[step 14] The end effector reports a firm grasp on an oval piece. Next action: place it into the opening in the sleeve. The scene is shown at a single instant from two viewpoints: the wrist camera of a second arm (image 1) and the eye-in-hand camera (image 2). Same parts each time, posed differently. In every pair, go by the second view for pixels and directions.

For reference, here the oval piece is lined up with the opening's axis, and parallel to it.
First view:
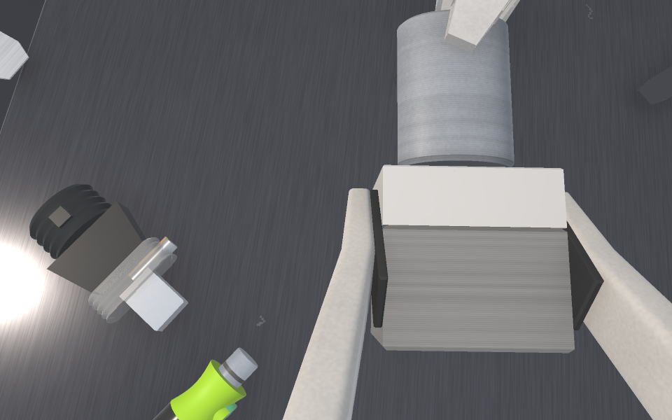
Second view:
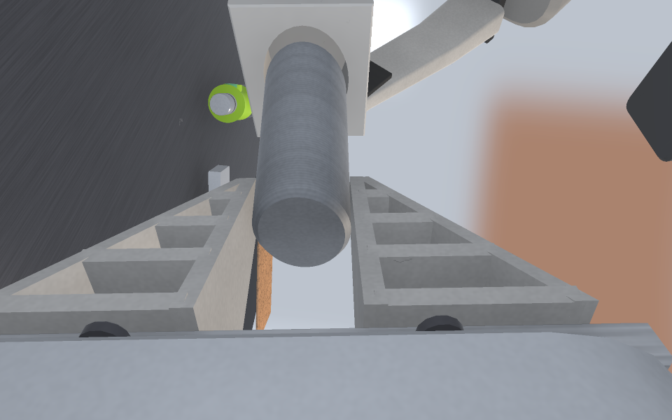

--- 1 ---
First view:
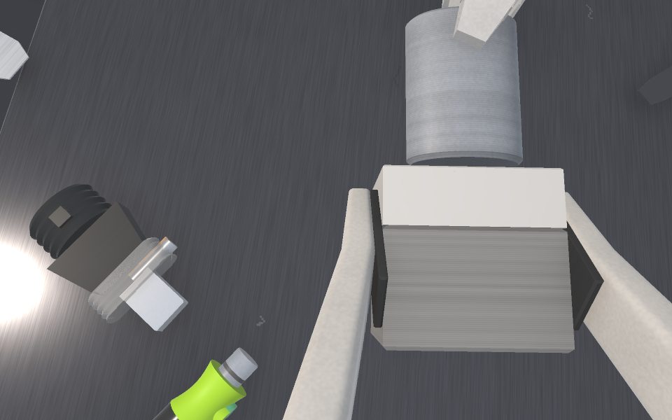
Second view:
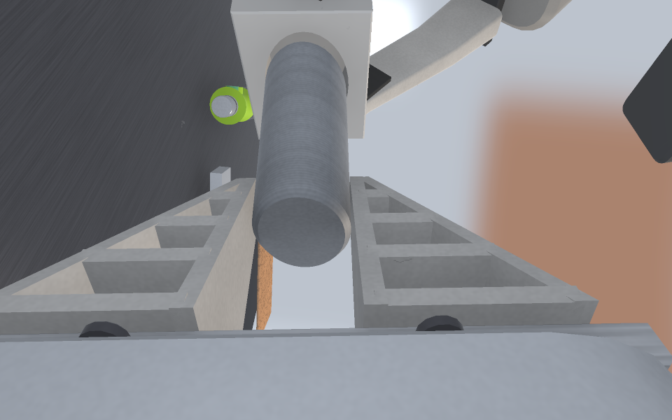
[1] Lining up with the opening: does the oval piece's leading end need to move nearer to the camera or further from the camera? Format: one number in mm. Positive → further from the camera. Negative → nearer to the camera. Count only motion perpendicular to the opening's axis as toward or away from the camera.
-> 2.3
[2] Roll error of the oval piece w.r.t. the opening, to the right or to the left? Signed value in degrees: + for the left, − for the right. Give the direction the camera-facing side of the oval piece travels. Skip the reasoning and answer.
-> 0
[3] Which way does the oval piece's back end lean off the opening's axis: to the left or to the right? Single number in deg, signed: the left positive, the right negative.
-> 0
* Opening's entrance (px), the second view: (307, 85)
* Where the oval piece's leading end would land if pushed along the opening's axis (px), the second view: (306, 78)

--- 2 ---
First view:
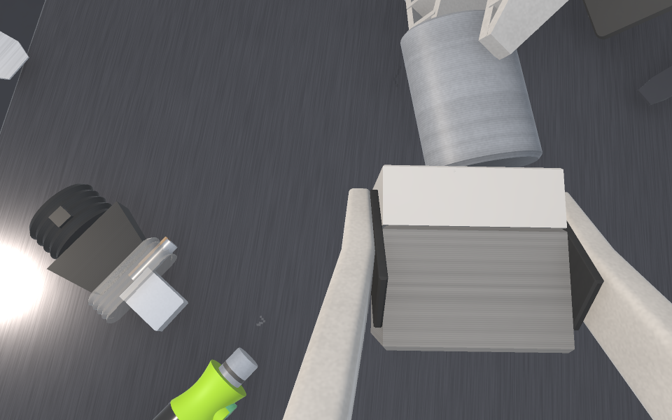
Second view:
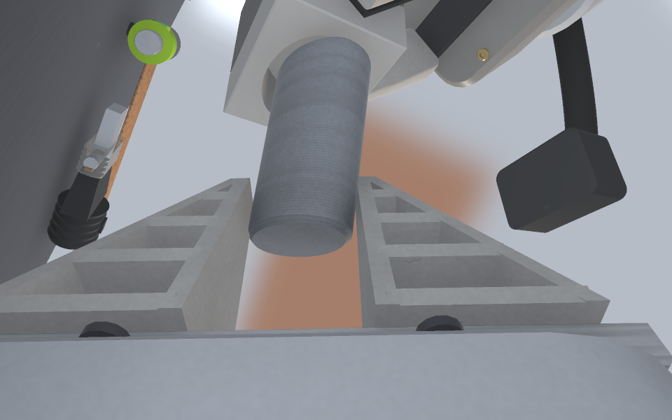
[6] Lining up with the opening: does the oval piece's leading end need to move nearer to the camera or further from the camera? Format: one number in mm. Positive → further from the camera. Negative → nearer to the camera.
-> 6.8
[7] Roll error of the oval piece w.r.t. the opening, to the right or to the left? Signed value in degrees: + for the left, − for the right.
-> 1
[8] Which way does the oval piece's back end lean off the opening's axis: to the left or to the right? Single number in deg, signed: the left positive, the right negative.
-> 5
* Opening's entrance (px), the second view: (307, 84)
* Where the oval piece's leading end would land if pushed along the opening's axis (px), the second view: (323, 64)
